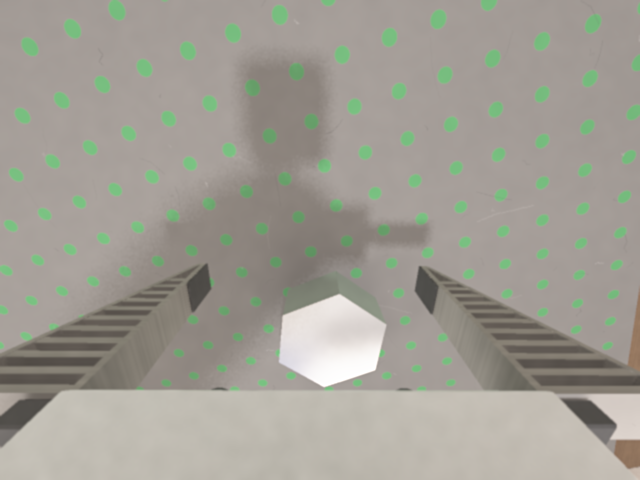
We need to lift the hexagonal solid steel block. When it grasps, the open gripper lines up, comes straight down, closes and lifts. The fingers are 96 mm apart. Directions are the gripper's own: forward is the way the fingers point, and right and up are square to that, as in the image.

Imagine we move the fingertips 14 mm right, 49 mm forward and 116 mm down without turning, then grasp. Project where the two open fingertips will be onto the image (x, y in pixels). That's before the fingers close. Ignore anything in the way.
(270, 375) and (388, 375)

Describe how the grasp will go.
It slips out as the fingers close.
